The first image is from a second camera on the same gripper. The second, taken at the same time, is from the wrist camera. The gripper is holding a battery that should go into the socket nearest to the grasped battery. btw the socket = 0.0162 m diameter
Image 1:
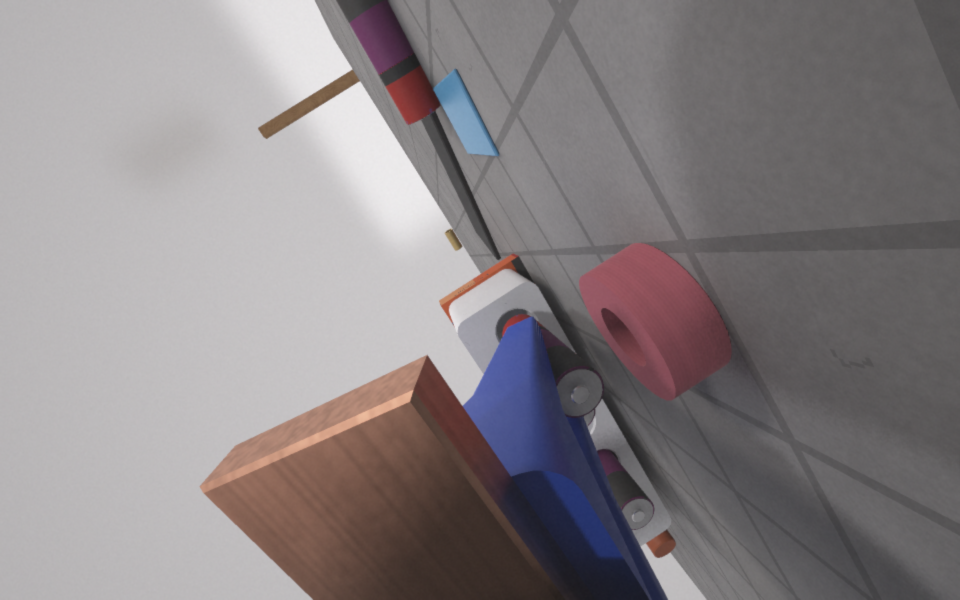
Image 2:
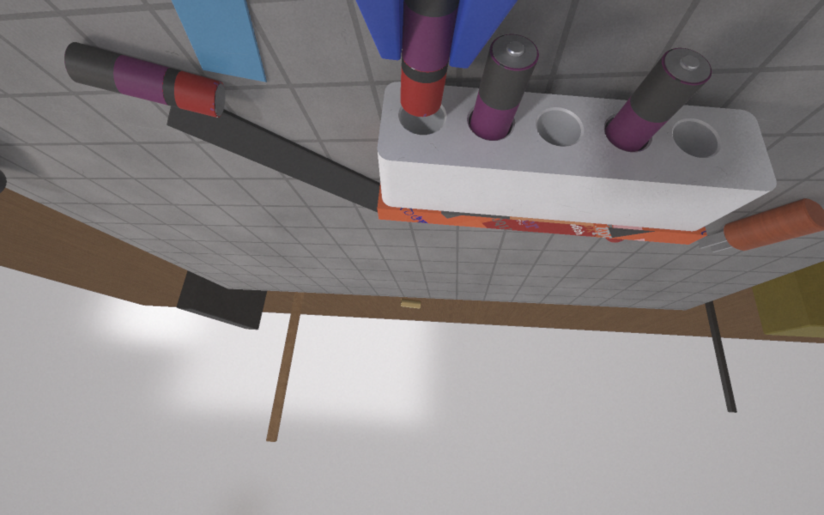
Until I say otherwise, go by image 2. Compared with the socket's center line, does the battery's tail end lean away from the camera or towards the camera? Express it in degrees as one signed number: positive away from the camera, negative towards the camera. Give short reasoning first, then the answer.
If it were straight, the battery would be seen about 44° from end-on
It's seen about 45° from end-on
Its tail end leans 45 - 44 = 1° away from the camera, so its tip points towards the camera
=> 1
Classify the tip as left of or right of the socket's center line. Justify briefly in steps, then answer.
Tip at [420, 101], socket at [422, 115]
Gap along the axis ≈ 6.6 mm
Pushed straight in, it lands at [419, 115]
Its miss has a component of 2.7 px left
Scale that way ≈ 2.76 px/mm
Offset = 2.7 / 2.76 = 1.0 mm
=> left
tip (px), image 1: [521, 332]
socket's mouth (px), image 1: [517, 329]
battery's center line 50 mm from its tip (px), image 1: [578, 393]
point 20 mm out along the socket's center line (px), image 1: [532, 346]
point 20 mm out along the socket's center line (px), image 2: [426, 69]
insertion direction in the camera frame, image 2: [-0.03, 0.34, 0.94]
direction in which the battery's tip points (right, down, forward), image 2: [-0.06, 0.36, 0.93]
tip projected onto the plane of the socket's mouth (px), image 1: [516, 327]
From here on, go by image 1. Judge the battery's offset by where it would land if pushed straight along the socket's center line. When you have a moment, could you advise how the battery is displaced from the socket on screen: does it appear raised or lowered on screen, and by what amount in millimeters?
Raised, 0.9 mm
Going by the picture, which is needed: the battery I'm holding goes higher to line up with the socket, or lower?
lower
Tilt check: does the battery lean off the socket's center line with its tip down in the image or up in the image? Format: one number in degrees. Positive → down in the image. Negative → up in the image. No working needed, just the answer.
-1
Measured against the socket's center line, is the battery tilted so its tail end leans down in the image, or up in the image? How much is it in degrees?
down, 1°
